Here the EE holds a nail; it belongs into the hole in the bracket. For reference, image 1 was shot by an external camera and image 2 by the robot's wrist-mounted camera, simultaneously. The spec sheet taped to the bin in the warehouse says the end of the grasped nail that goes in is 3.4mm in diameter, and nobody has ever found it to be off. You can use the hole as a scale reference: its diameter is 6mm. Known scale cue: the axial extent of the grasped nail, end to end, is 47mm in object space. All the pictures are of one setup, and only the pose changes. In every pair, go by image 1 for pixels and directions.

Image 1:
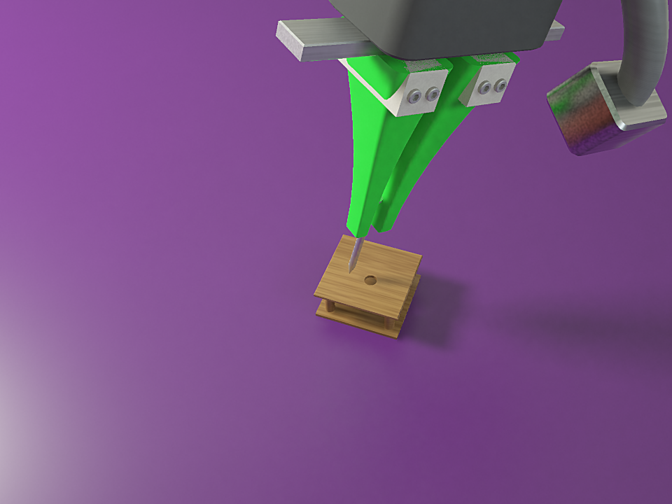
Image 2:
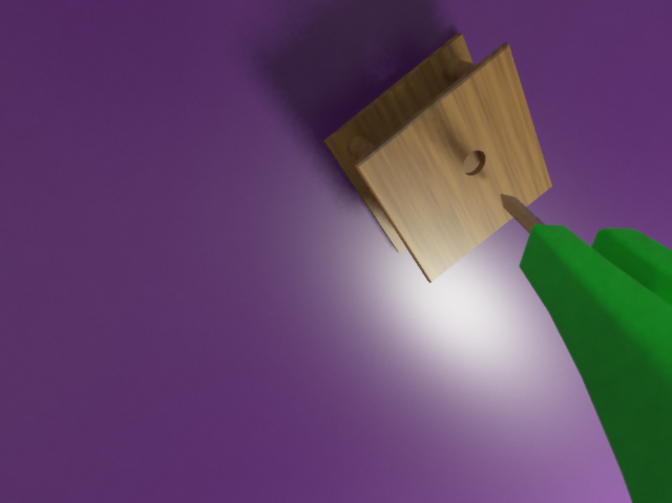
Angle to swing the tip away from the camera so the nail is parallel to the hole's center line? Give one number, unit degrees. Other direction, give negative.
+9
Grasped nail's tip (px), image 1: (349, 273)
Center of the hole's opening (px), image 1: (370, 280)
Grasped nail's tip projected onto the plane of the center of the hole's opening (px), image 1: (349, 277)
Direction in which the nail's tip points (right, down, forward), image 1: [-0.22, 0.73, 0.65]

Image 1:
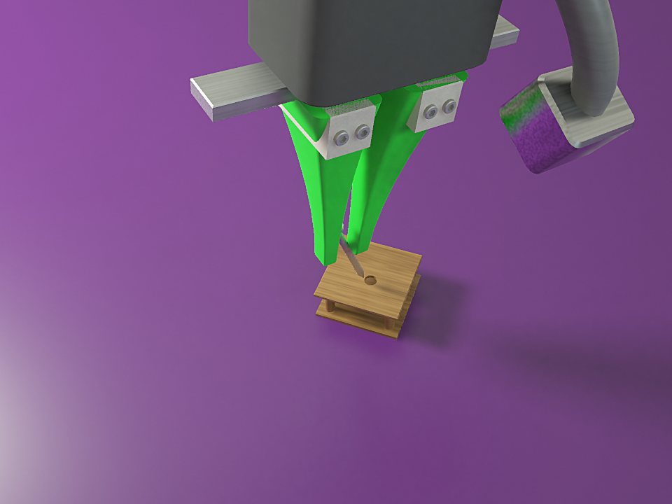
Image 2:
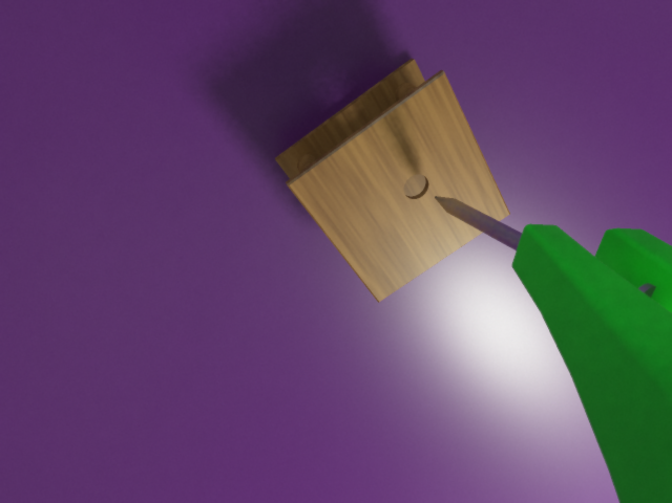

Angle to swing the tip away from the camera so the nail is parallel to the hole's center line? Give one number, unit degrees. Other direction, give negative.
-10
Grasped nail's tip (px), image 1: (363, 277)
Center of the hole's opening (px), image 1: (370, 280)
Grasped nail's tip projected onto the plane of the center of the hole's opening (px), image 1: (363, 281)
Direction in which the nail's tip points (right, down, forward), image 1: [0.29, 0.48, 0.83]

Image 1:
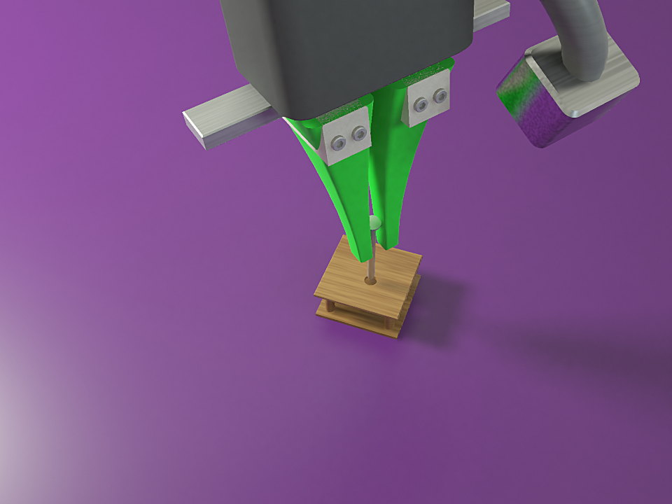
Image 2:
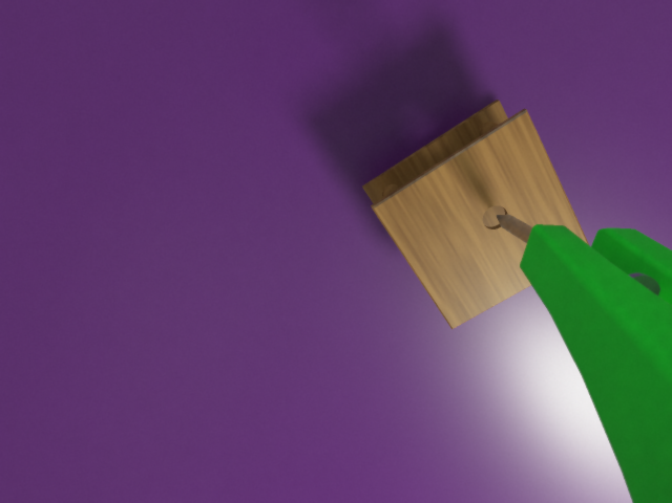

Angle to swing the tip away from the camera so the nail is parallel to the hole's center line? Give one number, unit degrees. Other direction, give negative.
-5
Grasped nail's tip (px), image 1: (370, 281)
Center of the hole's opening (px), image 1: (370, 280)
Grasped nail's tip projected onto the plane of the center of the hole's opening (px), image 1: (370, 281)
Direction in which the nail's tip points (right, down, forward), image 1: [0.03, 0.56, 0.83]

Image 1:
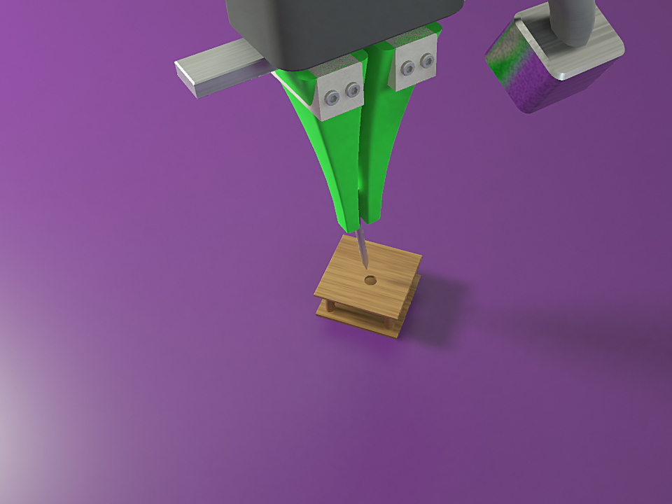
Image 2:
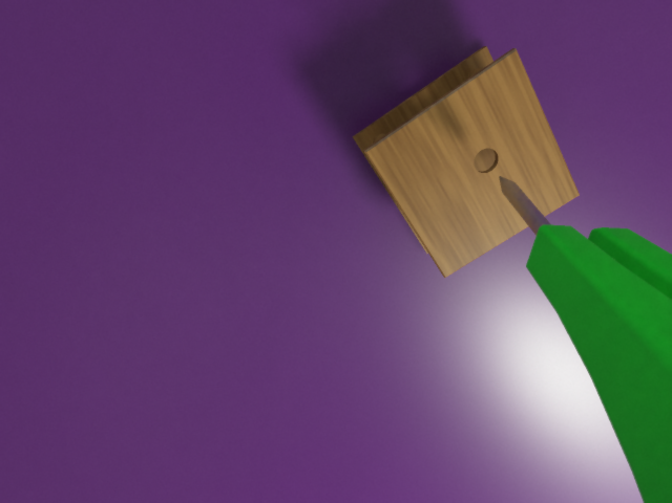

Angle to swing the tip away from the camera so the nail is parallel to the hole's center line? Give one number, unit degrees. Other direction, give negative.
+10
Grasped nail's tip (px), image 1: (366, 269)
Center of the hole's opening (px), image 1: (370, 280)
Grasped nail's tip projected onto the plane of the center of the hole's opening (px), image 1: (366, 278)
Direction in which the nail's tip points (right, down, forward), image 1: [0.17, 0.76, 0.63]
